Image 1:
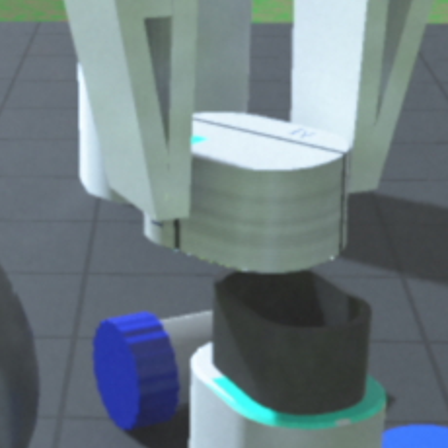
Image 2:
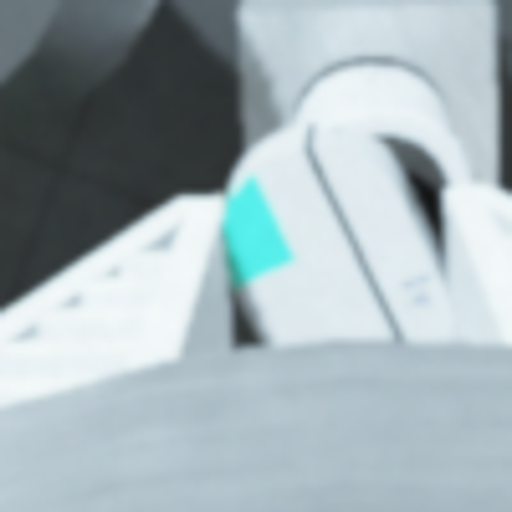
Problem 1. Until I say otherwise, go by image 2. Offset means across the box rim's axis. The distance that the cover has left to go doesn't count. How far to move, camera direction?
5 mm away from the camera.
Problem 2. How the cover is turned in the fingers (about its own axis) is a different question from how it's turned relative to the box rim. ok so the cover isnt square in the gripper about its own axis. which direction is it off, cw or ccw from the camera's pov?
ccw
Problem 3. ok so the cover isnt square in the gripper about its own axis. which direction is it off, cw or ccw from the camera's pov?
ccw
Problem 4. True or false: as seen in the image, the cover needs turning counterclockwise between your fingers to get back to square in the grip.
False
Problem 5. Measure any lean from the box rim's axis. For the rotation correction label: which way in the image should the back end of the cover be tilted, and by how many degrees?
Right, 2°
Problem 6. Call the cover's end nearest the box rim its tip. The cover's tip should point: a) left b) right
a
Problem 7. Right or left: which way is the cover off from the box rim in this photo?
It's off to the left.
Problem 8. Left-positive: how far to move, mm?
-5 mm
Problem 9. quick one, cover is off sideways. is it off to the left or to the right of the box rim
to the left
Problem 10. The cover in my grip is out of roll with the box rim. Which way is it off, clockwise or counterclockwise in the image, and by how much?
Counterclockwise, by 23°.
